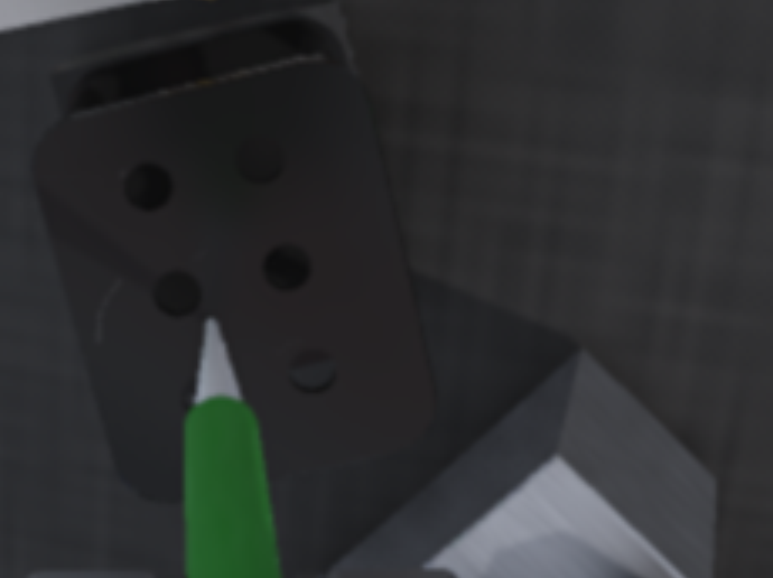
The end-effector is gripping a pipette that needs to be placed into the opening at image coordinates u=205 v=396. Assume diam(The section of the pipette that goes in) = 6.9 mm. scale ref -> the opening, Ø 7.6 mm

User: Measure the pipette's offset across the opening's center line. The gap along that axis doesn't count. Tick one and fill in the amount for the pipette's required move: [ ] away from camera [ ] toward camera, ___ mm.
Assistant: Away from camera, 12.4 mm
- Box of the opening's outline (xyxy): [181, 374, 228, 418]

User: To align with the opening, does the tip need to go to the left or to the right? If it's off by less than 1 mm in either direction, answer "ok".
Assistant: ok
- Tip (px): (211, 323)
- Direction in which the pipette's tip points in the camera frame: [0.02, -0.22, 0.98]
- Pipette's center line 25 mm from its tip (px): (215, 368)

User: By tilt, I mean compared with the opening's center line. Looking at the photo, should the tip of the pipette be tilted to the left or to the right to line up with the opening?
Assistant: To the right.

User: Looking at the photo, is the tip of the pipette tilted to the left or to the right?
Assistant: To the left.
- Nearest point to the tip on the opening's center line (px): (205, 396)
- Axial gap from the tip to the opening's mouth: 0.2 mm

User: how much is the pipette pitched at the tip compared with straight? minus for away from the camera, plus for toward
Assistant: -3°

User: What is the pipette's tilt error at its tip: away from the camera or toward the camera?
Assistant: The tip is off by 3° away from the camera.
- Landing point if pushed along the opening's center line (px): (211, 322)
